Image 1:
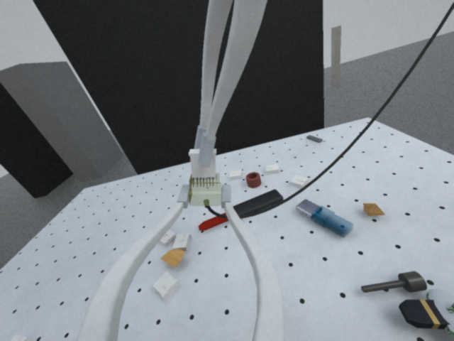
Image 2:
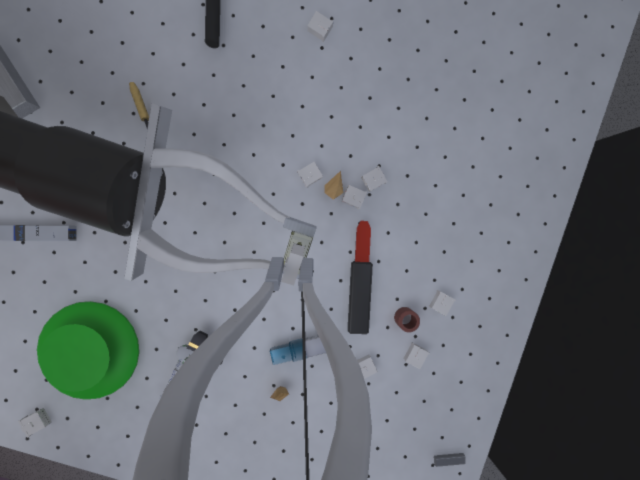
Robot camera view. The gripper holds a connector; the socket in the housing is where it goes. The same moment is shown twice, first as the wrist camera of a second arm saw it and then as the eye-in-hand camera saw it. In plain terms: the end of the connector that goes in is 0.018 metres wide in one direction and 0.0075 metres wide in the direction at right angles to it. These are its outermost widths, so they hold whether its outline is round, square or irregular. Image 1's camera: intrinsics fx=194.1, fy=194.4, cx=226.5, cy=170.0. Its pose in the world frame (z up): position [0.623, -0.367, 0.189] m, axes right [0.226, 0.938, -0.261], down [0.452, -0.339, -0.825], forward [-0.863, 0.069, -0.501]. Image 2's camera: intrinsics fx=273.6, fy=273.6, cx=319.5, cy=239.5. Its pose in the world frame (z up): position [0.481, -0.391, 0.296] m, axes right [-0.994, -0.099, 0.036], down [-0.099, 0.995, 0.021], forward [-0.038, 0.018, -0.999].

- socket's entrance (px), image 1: (204, 176)
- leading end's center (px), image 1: (204, 175)
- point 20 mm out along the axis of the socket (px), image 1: (203, 153)
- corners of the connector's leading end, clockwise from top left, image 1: (193, 173), (215, 172), (215, 177), (192, 177)
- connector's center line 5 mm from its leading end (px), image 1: (204, 169)
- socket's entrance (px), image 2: (295, 257)
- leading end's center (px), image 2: (295, 257)
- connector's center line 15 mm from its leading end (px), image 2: (293, 265)
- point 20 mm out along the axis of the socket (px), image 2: (292, 268)
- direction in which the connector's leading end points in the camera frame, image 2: [0.01, -0.28, 0.96]
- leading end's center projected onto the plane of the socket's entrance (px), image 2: (295, 256)
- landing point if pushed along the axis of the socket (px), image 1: (204, 176)

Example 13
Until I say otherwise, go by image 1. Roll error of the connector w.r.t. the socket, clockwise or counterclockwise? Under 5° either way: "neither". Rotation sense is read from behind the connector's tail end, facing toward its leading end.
neither

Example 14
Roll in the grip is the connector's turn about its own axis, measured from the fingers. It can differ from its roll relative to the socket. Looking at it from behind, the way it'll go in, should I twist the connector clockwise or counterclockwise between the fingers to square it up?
counterclockwise

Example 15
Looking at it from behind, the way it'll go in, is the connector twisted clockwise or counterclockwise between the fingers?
clockwise

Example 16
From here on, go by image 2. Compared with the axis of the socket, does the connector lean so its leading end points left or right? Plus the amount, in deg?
0.1° left
